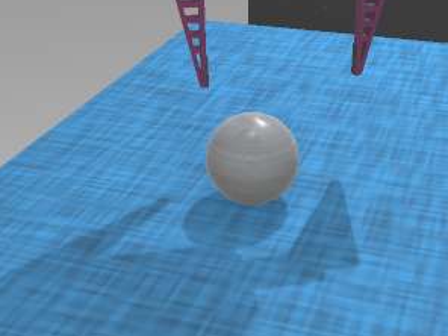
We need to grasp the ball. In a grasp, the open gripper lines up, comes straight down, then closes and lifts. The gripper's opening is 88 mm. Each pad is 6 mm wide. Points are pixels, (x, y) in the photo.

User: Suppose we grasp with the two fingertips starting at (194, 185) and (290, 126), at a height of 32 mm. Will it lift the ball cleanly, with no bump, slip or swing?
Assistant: Yes.
